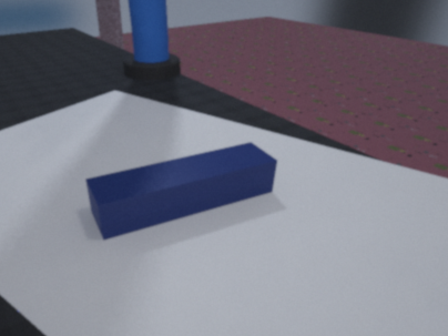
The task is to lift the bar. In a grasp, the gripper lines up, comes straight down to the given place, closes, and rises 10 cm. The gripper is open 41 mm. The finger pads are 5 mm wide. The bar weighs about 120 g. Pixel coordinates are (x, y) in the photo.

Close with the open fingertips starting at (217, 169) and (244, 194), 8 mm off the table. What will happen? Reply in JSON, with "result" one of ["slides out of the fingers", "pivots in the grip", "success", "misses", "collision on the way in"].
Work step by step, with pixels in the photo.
Way in: clear.
The fingers overlap it by 21 mm from their tips.
Width at the pads: 34 mm
Once gripped, the pads press on it head-on.
Weight: about 120 g
Center of mass: (185, 185), 39 mm horizontally from the middle of where it's gripped
The pads can hold that.
Answer: {"result": "success"}
